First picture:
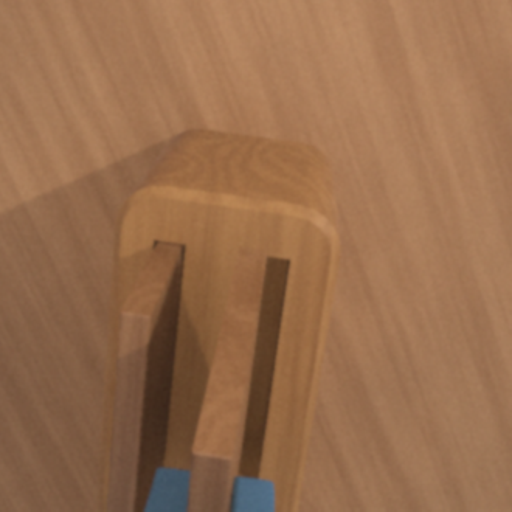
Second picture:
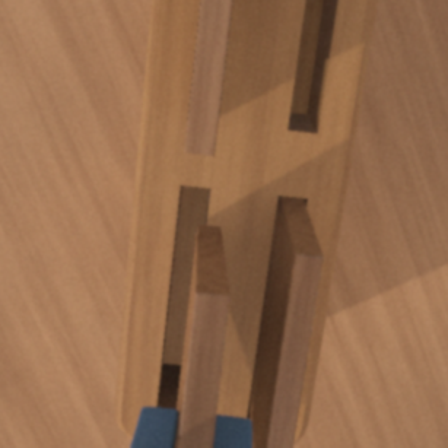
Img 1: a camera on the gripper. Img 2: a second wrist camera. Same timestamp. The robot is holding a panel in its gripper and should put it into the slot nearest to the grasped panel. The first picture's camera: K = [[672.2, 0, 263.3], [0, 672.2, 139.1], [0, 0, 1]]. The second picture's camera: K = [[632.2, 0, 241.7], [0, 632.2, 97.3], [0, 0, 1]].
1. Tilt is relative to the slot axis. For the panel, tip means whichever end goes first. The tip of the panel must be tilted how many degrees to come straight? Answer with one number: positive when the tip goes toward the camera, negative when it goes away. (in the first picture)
-10°
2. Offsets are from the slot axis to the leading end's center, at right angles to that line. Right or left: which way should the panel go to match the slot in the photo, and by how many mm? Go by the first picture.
Right, 4 mm
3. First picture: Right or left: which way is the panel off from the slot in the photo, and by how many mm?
Left, 4 mm
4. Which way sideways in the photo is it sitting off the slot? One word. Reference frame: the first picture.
left
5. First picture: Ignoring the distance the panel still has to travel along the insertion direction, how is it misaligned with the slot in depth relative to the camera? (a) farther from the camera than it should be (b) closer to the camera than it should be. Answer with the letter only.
b
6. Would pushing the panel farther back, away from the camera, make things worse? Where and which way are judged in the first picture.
No
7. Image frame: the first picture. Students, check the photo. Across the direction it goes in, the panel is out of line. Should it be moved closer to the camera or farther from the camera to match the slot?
Farther
